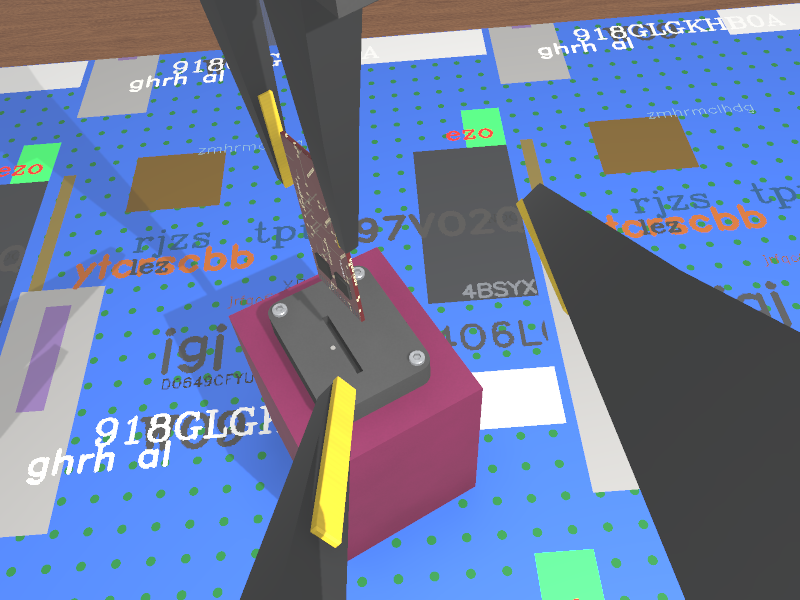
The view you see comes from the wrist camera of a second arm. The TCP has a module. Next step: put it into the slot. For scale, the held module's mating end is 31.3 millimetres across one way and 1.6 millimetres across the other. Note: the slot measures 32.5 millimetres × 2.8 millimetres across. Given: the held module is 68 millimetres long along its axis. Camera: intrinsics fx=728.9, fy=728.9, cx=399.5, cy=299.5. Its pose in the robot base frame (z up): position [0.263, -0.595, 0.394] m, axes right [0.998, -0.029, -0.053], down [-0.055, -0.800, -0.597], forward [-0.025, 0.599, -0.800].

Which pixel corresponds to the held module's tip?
(341, 298)

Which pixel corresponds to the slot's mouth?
(342, 343)

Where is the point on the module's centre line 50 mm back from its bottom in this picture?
(316, 196)

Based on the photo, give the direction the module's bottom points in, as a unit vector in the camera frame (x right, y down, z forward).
[0.11, 0.69, 0.72]

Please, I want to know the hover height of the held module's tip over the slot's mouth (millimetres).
29.2 mm

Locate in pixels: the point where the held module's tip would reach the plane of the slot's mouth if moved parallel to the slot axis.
(349, 340)

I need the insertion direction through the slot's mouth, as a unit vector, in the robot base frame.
[0.00, 0.00, -1.00]

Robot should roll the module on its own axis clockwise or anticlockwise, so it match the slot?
clockwise

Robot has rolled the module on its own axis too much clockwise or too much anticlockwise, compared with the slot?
anticlockwise

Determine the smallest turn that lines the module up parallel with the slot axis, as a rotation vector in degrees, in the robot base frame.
[7, 3, 0]

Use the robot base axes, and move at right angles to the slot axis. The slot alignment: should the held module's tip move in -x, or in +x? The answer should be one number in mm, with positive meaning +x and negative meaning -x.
-3.2

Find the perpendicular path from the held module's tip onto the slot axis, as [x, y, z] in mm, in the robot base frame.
[-3.2, -1.4, 0.0]

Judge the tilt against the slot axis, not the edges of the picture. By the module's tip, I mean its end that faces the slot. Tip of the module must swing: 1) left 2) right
1

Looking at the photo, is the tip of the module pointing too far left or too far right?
It's pointing too far right.

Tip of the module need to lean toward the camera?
No

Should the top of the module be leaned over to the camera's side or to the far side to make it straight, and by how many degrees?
To the camera's side, 8 degrees.

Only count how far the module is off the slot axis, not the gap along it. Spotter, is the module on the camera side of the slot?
No

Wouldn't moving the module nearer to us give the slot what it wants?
Yes
